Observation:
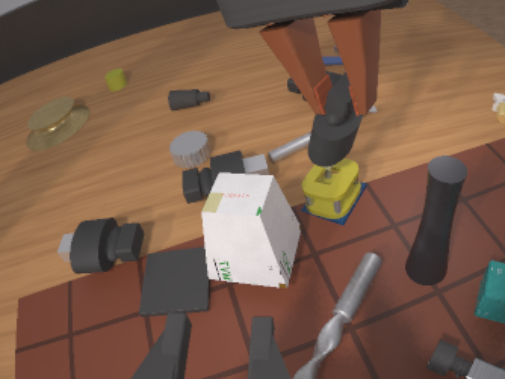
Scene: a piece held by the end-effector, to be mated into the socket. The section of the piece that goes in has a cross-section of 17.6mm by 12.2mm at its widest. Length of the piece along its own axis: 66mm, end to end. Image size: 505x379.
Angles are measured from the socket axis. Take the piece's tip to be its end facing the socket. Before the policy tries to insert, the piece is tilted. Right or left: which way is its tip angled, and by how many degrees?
Left, 16 degrees
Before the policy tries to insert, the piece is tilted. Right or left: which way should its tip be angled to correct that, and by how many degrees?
Right, 16 degrees
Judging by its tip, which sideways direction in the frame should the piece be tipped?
Right
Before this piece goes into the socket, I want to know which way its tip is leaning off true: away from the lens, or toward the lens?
Away from the lens
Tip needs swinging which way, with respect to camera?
Toward the camera.
